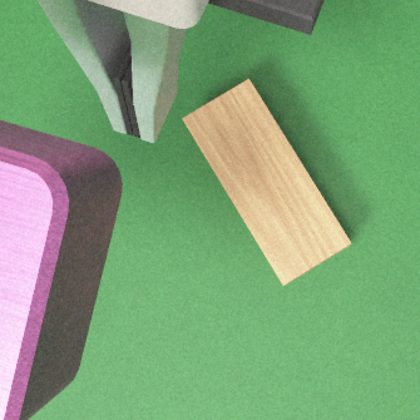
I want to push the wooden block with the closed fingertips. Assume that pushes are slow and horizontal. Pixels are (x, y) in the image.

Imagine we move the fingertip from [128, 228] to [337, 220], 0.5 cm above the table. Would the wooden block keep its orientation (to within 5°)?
No
